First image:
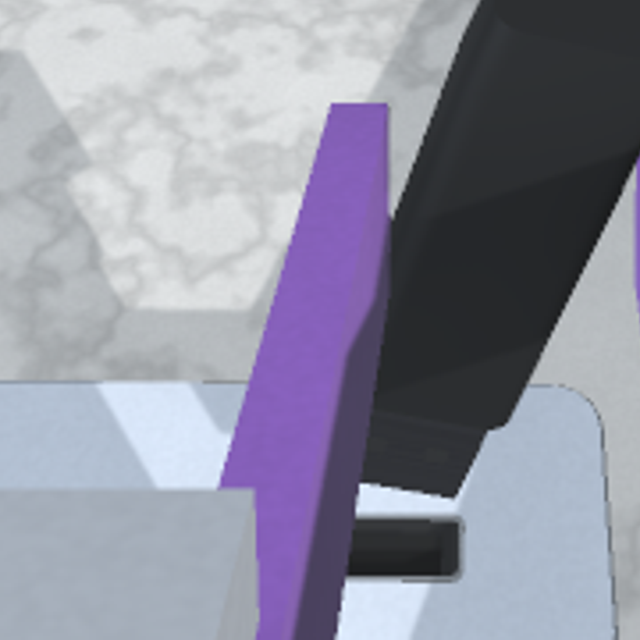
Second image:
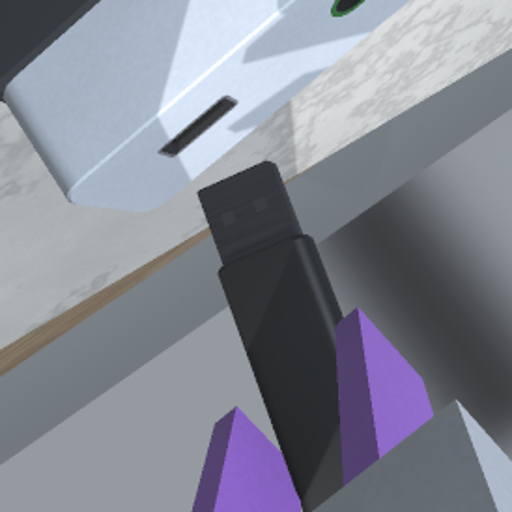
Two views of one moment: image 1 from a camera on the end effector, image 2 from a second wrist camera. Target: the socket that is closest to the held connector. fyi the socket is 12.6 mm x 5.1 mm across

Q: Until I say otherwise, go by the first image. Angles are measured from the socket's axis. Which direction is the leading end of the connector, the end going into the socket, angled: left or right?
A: left
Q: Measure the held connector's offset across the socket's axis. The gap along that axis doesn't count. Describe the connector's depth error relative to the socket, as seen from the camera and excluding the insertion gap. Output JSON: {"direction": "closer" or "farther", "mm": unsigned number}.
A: {"direction": "farther", "mm": 2}
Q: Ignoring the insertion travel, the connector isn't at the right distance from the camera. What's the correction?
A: Bring it closer to the camera.
